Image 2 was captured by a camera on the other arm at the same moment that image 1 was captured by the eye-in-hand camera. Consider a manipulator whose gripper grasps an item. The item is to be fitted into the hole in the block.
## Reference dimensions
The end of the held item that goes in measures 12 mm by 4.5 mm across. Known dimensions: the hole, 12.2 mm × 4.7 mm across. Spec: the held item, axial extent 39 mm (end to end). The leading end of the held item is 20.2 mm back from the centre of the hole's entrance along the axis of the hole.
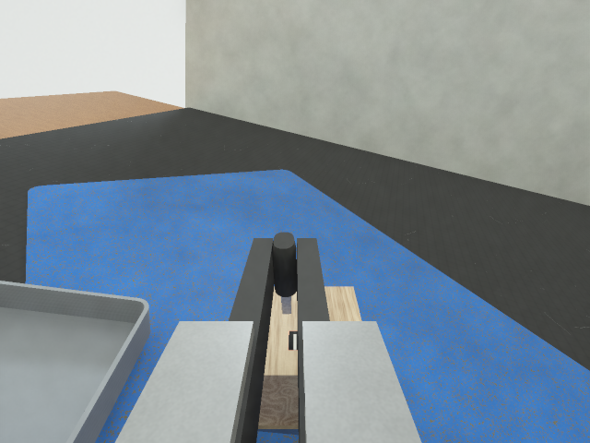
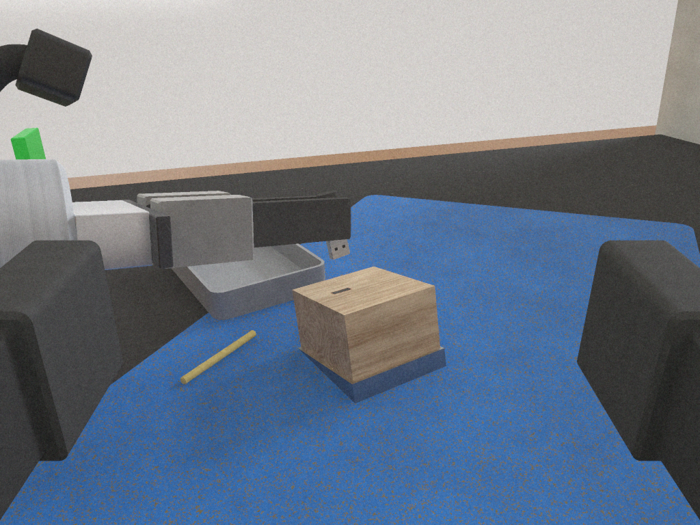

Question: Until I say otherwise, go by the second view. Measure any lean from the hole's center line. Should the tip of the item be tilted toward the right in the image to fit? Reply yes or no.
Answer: no
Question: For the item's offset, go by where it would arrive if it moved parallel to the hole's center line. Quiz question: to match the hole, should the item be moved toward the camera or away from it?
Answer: Toward it
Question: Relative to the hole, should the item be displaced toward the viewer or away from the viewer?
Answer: Toward the viewer
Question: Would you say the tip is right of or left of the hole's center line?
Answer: Right
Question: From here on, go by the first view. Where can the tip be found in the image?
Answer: (287, 304)
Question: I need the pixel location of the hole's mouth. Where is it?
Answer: (293, 340)
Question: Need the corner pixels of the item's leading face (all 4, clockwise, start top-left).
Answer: (282, 295), (291, 295), (291, 314), (282, 314)
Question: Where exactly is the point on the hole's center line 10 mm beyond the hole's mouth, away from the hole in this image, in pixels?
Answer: (293, 325)
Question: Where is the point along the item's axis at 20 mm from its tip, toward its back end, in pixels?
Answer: (285, 273)
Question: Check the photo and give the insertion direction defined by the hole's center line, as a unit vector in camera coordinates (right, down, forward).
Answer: [0.00, 0.88, 0.47]
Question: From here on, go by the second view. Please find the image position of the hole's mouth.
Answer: (341, 291)
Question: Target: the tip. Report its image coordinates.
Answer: (340, 256)
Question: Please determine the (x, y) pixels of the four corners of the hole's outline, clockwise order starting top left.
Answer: (330, 292), (348, 287), (352, 289), (334, 294)
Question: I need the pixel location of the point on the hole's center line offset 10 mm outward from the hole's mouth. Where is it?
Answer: (339, 275)
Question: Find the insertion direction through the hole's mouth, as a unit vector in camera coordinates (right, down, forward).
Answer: [0.12, 0.96, 0.26]
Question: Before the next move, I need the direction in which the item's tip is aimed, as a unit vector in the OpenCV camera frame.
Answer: [0.20, 0.94, 0.28]
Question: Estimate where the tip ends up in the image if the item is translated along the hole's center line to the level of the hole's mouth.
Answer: (344, 288)
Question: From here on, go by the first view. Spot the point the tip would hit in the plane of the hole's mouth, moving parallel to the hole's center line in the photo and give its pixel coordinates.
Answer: (287, 334)
